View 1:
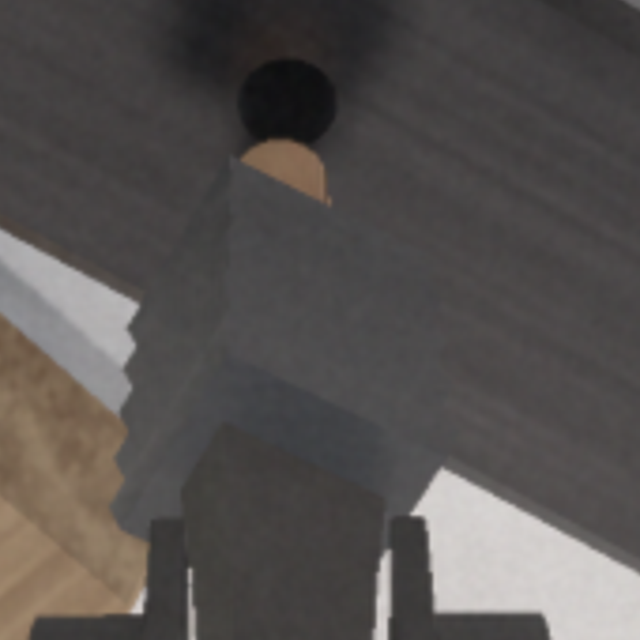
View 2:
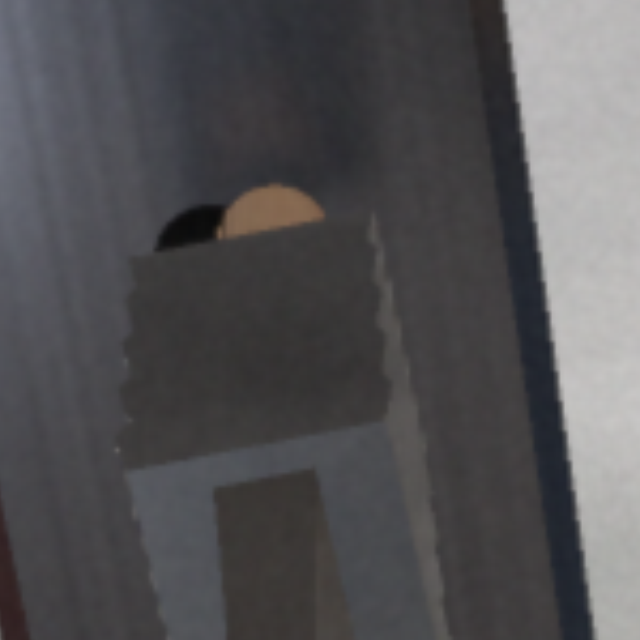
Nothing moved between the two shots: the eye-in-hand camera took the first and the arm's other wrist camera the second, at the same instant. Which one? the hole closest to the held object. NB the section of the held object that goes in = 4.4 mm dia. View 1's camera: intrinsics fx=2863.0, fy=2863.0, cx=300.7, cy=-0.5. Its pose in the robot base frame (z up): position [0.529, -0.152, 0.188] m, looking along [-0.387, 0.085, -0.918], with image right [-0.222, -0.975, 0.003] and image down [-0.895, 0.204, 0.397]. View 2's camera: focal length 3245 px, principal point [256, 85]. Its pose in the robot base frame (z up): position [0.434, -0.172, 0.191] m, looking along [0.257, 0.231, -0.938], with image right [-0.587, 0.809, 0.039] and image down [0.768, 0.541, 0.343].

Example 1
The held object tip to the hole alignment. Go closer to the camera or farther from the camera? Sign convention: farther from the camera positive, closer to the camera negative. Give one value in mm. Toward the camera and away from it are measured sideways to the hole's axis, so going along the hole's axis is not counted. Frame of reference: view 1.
-3.1
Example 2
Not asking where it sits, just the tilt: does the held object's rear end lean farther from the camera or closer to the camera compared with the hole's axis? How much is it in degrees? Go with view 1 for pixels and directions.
closer, 2°
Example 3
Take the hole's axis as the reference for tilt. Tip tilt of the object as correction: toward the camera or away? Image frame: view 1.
As correction, the tip should be tilted 2° toward the camera.
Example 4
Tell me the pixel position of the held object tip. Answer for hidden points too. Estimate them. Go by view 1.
[279, 179]
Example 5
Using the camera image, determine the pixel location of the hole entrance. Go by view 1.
[287, 103]
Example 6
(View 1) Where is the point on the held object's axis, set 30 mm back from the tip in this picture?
[283, 534]
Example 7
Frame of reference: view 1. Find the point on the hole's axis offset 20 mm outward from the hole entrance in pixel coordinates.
[286, 322]
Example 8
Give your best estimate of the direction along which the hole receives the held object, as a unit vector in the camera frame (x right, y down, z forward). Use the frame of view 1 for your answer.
[0.00, -0.40, 0.92]
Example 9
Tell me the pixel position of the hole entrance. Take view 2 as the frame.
[210, 256]
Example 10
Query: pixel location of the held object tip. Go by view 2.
[274, 231]
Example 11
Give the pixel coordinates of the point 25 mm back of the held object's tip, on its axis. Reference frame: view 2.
[285, 535]
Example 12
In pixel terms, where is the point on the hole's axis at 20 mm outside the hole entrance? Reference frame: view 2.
[225, 482]
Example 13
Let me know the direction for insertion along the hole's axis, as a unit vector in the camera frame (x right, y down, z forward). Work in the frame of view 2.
[-0.04, -0.34, 0.94]
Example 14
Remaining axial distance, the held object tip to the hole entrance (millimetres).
1.6 mm
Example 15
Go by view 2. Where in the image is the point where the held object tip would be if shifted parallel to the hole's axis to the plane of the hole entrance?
[272, 215]
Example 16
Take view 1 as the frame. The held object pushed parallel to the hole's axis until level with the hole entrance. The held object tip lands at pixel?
[279, 163]
